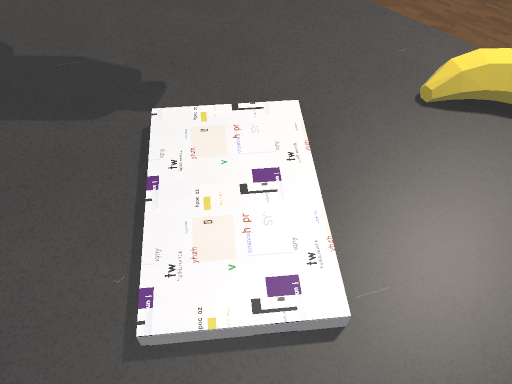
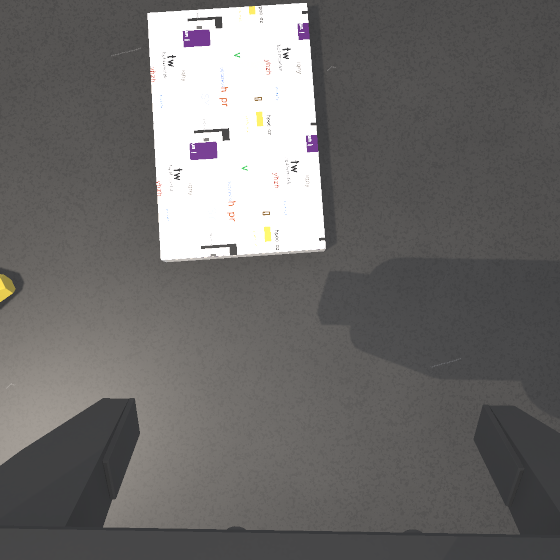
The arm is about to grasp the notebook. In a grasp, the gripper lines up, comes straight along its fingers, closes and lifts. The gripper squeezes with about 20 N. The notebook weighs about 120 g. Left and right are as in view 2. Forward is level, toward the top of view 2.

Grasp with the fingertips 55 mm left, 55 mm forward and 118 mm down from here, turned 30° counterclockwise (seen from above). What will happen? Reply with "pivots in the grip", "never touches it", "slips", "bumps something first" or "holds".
bumps something first
